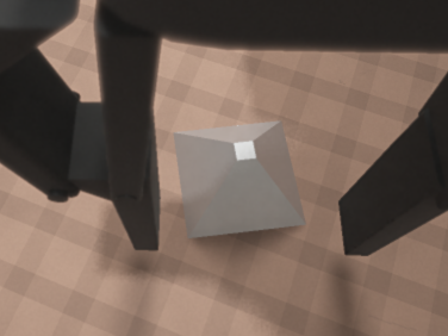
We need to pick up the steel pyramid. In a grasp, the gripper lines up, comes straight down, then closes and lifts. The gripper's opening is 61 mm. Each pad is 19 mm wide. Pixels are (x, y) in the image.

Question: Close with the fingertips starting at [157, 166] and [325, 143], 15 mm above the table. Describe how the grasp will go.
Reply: It slips out of the fingers as they lift.
